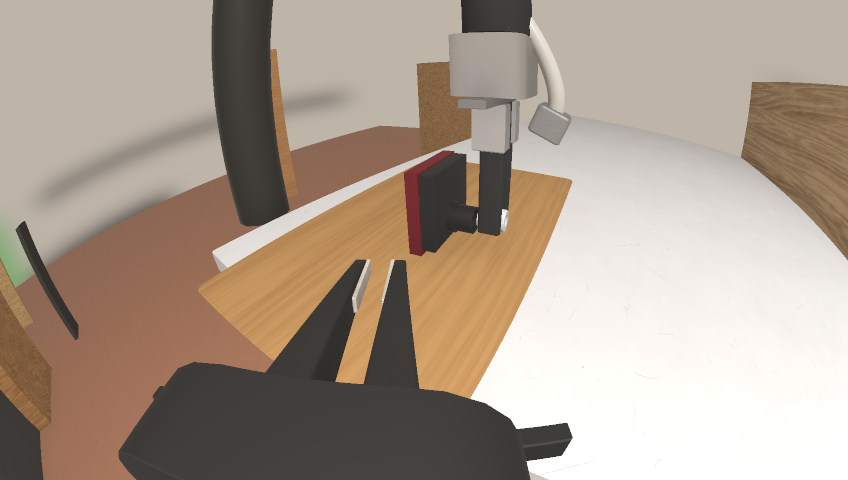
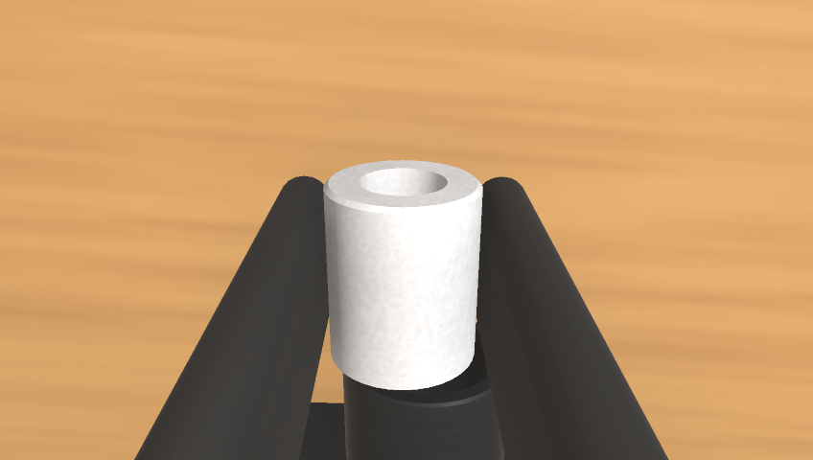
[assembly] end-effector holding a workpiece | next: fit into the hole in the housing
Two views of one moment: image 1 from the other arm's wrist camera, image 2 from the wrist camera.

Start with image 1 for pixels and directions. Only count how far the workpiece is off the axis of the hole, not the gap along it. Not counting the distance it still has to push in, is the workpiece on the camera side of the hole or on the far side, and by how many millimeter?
On the far side, 2 mm.
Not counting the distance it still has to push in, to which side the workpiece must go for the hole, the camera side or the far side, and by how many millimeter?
To the camera side, 2 mm.
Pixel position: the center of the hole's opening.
(475, 220)
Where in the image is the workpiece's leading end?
(480, 216)
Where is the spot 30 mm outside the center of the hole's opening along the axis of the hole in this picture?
(506, 226)
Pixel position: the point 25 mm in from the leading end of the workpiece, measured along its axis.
(505, 221)
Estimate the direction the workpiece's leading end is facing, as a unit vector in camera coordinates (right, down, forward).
[-0.89, -0.19, 0.41]
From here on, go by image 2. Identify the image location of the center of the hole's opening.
(426, 352)
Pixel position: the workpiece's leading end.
(402, 346)
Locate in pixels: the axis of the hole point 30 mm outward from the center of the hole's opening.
(430, 164)
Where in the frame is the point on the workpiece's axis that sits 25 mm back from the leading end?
(403, 185)
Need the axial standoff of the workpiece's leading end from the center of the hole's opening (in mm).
3 mm
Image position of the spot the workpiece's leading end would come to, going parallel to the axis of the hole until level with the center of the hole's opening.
(402, 363)
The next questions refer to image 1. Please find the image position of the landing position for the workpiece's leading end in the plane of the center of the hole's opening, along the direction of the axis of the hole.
(477, 215)
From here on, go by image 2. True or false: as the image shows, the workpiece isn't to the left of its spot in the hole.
False
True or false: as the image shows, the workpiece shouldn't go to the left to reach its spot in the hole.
True
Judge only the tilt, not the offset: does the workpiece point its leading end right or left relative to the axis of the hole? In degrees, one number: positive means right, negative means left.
0
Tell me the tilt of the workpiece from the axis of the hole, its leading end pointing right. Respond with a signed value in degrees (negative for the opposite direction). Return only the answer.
0
